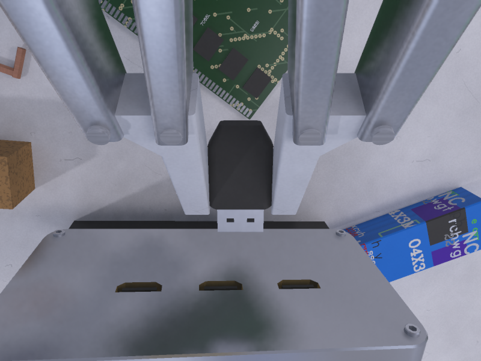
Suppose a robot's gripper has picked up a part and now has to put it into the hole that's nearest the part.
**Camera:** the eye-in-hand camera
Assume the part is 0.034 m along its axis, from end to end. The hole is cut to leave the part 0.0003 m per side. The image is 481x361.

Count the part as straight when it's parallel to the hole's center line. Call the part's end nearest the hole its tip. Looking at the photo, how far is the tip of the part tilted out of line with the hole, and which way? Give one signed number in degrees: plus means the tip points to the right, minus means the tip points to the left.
3°
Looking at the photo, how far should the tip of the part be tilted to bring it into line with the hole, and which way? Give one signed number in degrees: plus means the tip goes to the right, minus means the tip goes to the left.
-3°
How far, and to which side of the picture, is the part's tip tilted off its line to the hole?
3° to the right
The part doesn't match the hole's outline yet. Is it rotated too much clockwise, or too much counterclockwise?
It's rotated too much clockwise.
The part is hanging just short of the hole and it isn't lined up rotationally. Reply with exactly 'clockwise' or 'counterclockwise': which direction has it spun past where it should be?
clockwise
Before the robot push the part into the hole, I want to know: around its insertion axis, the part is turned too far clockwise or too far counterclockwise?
Too far clockwise
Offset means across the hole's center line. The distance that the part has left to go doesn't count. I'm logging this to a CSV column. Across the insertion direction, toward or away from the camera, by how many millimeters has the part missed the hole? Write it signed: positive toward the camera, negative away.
2
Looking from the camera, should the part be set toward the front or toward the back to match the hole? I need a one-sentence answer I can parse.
It should be set toward the back.
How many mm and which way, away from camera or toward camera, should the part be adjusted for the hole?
2 mm away from the camera.
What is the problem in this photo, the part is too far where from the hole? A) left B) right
B
